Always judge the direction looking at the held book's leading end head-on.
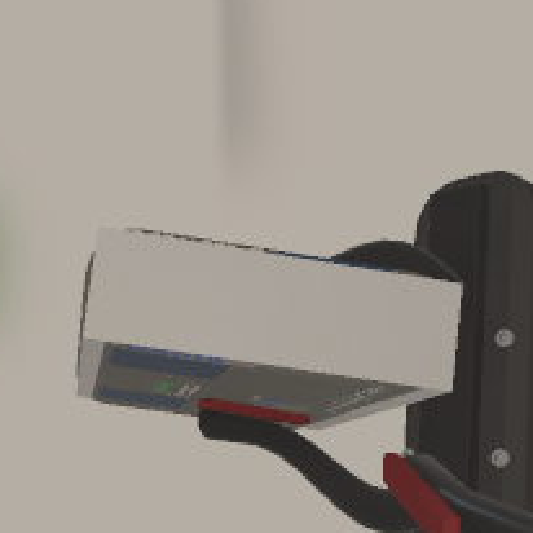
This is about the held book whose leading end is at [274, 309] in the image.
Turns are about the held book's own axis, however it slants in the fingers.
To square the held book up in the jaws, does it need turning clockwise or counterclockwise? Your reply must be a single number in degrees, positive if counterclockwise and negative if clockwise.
3
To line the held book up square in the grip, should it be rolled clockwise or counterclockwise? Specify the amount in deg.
Counterclockwise, 3°
